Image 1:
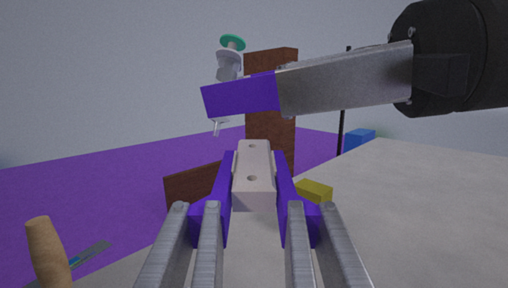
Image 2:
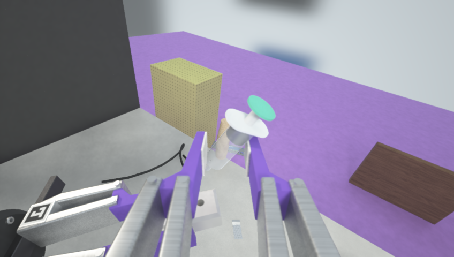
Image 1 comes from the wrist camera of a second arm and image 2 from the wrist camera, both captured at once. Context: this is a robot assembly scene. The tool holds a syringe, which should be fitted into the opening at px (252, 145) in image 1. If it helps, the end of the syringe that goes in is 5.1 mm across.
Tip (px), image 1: (215, 136)
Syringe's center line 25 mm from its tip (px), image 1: (221, 104)
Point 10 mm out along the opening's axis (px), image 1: (252, 132)
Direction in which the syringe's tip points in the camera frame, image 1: [-0.16, 0.98, -0.12]
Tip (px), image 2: (206, 168)
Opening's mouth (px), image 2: (200, 202)
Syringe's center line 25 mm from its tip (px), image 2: (221, 152)
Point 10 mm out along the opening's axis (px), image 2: (198, 195)
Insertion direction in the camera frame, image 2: [0.05, 0.77, 0.63]
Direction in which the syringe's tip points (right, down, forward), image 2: [-0.52, 0.63, 0.57]
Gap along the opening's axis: 3.1 mm
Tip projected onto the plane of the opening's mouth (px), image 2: (207, 171)
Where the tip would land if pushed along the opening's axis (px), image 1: (215, 140)
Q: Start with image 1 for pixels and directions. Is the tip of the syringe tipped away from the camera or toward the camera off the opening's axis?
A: Toward
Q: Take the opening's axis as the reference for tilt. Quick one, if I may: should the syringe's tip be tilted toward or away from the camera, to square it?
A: Away
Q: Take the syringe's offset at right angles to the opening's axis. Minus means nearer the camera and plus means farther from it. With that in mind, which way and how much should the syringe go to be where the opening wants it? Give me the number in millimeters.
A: -11.9 mm
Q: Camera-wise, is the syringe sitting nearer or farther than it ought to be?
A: farther
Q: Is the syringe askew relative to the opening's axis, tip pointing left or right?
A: Left
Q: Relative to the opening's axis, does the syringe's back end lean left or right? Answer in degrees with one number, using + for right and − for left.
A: 13
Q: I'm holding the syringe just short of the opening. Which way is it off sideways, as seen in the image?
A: Left.
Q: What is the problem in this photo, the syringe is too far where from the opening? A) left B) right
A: A
